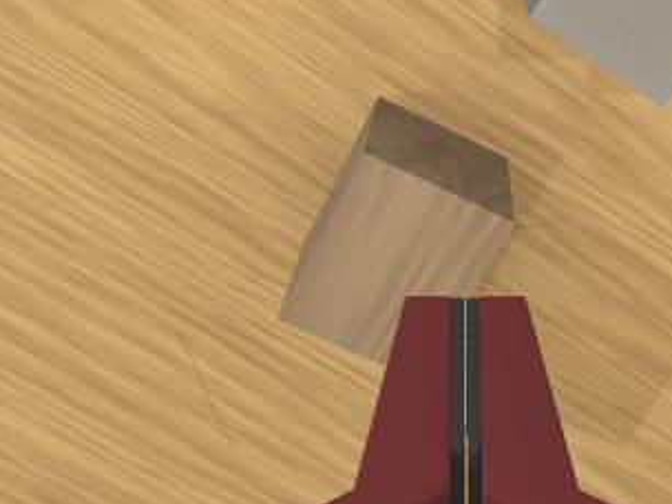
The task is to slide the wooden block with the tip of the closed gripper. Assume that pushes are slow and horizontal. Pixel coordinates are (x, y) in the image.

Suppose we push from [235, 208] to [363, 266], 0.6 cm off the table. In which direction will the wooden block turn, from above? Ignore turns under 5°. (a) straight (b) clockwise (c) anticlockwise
c
